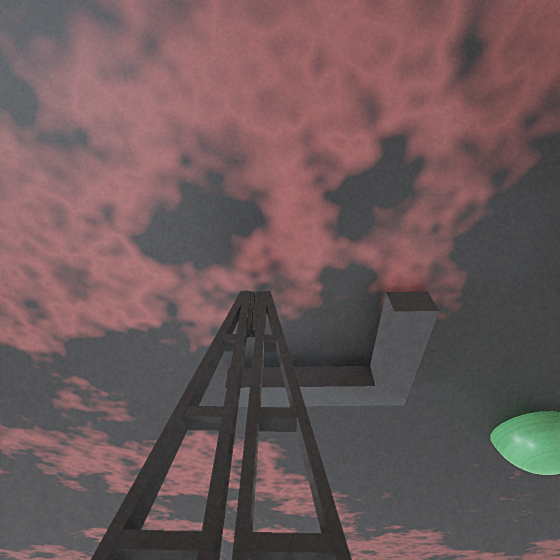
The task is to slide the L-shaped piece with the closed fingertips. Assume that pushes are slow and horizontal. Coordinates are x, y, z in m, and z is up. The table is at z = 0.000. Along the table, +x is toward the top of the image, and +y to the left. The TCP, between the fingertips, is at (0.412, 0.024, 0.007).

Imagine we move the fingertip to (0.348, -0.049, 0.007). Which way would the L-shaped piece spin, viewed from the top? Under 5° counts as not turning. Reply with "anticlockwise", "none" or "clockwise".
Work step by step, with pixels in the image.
The push goes from (255, 295) to (399, 389).
In the image, it goes mostly right.
The center of mass is at (342, 372).
The push's line passes above the center of mass.
Pushing right, above the center of mass, turns it clockwise.
Answer: clockwise

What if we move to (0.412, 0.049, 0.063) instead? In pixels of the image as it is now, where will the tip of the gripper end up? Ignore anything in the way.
(145, 432)

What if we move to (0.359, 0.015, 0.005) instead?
(279, 370)
